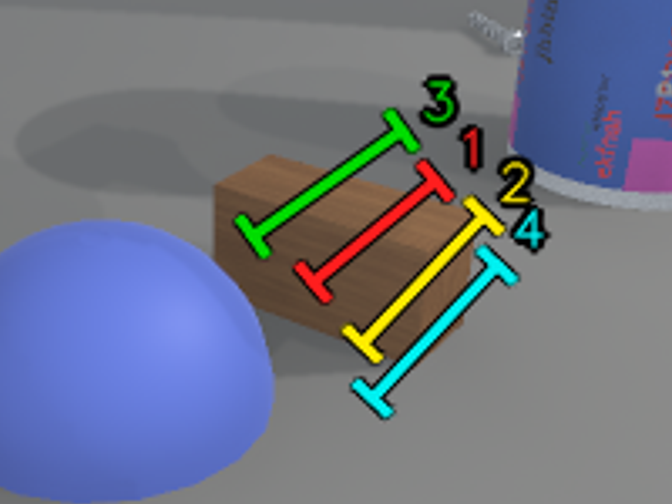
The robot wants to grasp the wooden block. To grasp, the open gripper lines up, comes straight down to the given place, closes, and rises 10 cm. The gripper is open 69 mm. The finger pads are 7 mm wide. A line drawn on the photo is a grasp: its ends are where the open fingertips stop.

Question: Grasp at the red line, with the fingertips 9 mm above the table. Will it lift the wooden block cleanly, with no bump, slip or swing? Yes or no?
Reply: No
